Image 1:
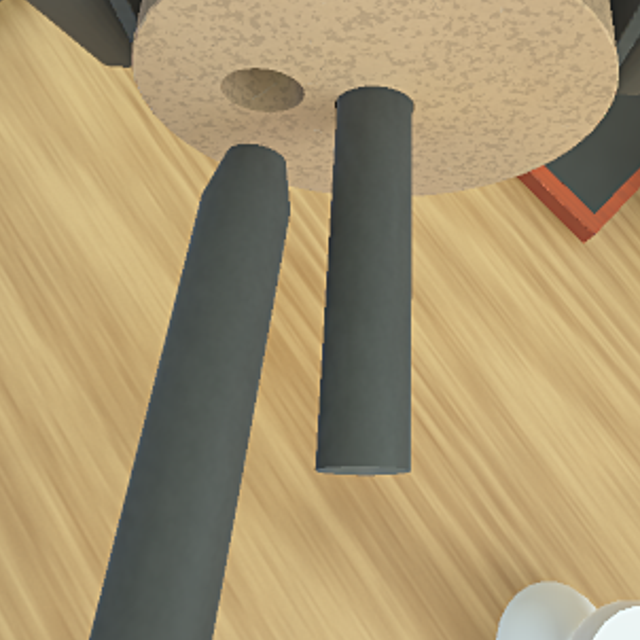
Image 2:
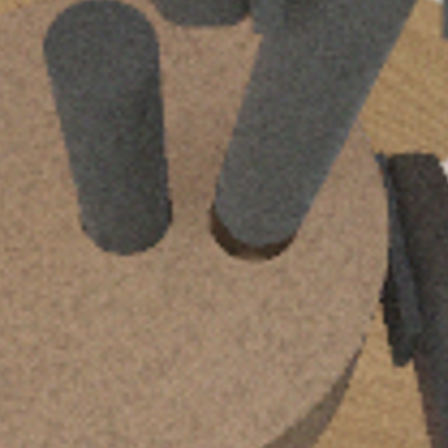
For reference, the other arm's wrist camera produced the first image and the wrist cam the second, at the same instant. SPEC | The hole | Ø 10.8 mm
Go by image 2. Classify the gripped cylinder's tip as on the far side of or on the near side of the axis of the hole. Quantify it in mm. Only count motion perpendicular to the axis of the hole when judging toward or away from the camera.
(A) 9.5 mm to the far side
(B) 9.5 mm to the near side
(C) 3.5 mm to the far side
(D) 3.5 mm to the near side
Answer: D
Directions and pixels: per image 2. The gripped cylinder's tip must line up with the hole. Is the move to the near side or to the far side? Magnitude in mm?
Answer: 3.5 mm to the far side
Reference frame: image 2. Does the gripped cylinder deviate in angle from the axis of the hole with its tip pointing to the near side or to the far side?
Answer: far side
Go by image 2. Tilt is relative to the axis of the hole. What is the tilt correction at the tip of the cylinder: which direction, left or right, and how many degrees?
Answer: Right, 5°
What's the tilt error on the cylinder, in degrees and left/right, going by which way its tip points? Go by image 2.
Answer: 5° left
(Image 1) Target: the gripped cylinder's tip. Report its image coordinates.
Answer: [256, 159]
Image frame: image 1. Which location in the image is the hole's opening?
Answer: [263, 91]
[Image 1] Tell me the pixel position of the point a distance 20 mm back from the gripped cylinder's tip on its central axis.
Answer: [221, 320]
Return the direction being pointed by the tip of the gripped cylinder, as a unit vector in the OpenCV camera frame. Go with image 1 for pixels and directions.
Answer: [0.07, -0.85, 0.52]
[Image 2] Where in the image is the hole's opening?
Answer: [254, 219]
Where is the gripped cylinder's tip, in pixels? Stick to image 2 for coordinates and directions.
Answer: [255, 214]
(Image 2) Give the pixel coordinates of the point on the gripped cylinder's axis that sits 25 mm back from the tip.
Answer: [285, 142]
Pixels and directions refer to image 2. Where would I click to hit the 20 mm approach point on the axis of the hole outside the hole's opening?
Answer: [259, 159]
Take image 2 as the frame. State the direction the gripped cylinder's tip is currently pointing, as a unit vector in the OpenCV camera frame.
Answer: [-0.25, 0.29, 0.92]
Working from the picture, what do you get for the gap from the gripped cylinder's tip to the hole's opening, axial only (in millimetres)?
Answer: 11.7
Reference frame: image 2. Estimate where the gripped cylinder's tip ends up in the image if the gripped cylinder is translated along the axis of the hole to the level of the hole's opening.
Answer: [253, 246]
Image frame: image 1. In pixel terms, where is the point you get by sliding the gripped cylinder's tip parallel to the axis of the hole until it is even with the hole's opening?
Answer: [265, 77]
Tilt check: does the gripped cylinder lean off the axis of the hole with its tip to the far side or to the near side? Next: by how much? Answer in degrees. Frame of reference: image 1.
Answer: 3° to the far side
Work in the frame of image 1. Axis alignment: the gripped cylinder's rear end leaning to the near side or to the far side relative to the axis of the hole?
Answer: near side
